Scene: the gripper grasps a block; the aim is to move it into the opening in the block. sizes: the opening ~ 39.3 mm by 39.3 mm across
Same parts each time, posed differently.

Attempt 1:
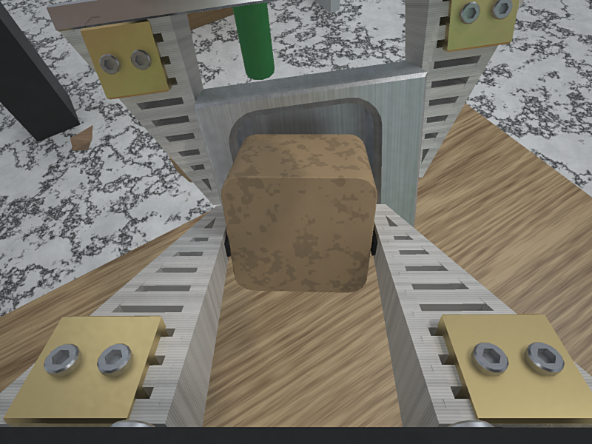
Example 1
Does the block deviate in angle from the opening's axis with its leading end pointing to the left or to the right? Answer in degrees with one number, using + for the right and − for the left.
7

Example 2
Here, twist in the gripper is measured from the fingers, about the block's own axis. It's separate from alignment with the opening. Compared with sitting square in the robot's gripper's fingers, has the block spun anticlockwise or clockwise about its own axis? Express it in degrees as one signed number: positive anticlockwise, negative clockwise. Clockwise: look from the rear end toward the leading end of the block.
0

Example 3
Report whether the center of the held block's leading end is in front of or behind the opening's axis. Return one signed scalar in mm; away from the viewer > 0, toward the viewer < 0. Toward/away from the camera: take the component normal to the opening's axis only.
2.0

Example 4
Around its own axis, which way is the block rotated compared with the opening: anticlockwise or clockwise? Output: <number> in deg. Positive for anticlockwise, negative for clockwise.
-6
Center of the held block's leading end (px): [303, 189]
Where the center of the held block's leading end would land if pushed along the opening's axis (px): [302, 183]

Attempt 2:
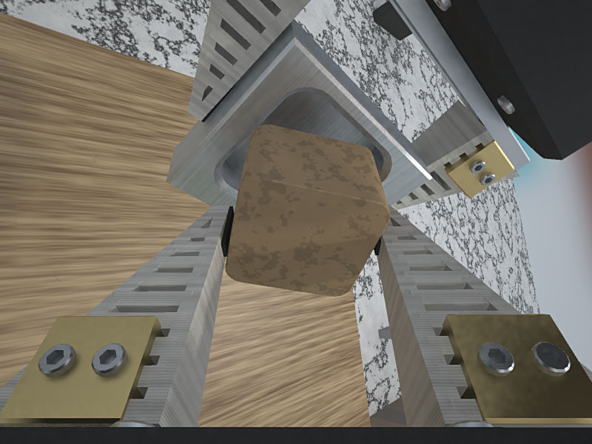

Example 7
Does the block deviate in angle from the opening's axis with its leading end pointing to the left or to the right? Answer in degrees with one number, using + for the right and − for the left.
5

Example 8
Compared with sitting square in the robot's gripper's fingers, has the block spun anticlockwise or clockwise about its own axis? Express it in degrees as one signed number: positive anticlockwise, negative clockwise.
-15

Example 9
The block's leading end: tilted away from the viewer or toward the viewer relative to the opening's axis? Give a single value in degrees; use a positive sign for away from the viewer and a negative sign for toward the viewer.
6

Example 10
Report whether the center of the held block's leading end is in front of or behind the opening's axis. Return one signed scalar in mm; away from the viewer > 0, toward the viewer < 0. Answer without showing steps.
1.1

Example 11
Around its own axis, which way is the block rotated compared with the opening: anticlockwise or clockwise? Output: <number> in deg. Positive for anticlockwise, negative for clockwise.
31
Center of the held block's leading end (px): [301, 186]
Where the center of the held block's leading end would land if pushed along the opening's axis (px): [299, 176]

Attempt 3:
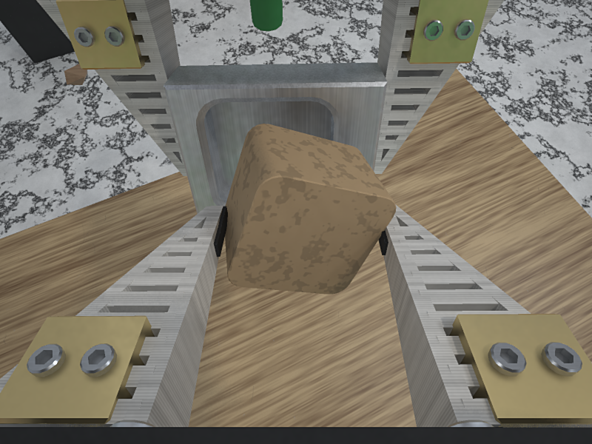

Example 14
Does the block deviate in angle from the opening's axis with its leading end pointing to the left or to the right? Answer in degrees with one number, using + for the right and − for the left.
-12

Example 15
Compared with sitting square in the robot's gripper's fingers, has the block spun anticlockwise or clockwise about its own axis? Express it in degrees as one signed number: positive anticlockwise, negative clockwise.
-22

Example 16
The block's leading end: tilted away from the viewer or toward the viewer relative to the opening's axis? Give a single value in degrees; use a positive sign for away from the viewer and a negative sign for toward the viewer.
2

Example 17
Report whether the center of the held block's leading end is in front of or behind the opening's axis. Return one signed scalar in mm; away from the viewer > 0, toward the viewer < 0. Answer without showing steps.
-0.7

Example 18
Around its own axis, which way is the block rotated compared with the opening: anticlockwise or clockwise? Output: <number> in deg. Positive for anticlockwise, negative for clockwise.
-22
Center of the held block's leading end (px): [291, 187]
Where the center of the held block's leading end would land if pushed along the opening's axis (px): [292, 163]

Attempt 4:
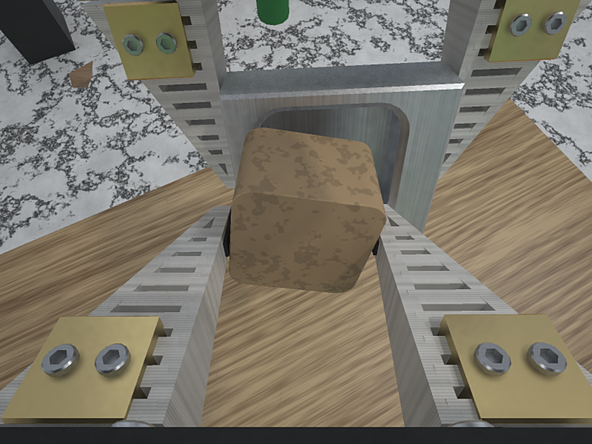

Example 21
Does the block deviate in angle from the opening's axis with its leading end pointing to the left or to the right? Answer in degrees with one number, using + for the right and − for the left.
2

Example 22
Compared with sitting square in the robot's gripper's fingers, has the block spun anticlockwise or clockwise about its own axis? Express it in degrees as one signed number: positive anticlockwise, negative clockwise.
-10

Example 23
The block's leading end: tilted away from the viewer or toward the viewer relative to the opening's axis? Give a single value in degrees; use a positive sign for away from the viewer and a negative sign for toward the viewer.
-4

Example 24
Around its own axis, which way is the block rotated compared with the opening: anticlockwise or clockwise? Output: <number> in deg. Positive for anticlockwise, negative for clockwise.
-12
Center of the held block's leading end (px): [301, 184]
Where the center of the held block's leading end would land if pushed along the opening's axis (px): [300, 176]

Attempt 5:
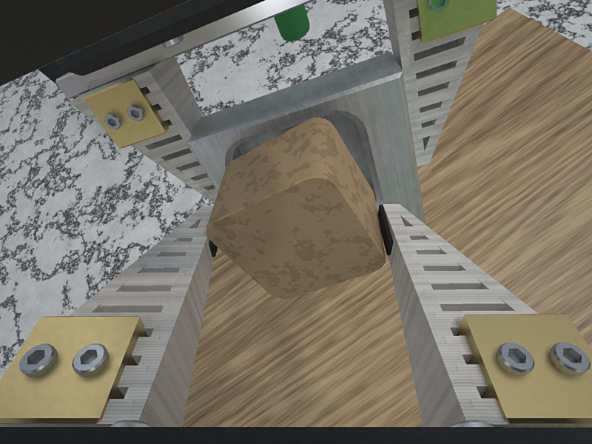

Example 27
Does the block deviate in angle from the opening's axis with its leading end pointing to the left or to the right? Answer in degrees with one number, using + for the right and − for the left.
1

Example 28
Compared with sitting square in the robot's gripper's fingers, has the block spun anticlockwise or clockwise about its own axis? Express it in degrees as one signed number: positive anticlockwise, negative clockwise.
31

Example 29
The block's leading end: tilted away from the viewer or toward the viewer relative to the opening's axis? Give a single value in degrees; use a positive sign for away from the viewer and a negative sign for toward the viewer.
-2

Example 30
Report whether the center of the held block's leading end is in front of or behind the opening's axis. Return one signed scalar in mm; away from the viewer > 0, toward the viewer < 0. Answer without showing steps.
-4.9

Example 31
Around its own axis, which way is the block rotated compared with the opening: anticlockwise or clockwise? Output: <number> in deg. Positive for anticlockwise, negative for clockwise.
12
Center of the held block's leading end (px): [301, 185]
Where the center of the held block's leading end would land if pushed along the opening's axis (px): [301, 173]

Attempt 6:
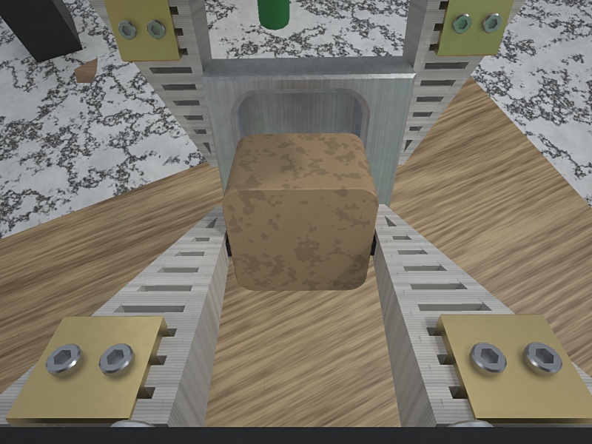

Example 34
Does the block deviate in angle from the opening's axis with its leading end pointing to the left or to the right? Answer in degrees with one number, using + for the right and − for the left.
0

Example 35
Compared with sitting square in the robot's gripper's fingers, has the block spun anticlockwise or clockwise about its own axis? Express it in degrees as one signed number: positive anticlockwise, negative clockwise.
0

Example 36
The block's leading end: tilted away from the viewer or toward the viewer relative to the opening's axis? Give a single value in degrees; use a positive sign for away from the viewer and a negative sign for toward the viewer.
0

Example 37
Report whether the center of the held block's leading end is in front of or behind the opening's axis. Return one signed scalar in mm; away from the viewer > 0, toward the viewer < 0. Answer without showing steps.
0.0

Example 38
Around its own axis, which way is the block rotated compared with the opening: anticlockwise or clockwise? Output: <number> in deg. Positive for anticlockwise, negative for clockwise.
0
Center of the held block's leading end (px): [300, 186]
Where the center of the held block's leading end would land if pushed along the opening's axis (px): [300, 153]

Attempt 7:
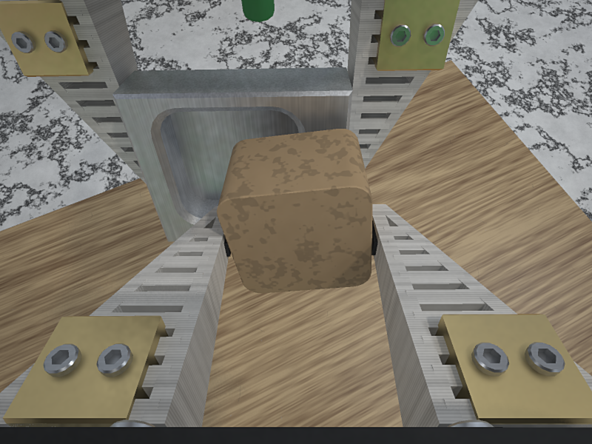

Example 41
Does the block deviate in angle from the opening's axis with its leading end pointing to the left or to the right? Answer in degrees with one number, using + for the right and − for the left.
0

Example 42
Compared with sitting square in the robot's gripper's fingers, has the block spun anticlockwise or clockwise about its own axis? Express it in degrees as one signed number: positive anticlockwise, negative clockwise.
6

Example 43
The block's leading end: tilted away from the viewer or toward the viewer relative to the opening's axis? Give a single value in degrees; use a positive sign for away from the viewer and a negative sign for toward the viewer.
0

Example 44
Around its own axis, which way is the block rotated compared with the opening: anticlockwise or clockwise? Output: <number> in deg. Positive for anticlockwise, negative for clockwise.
6
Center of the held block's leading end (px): [300, 186]
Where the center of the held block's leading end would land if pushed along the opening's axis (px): [300, 175]
